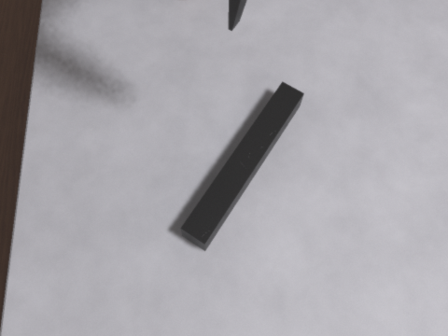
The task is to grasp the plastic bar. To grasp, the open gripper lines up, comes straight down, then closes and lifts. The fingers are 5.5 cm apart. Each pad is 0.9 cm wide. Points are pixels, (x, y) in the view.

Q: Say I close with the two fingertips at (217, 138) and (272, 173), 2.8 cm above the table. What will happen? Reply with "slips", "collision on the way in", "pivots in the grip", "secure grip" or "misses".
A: misses
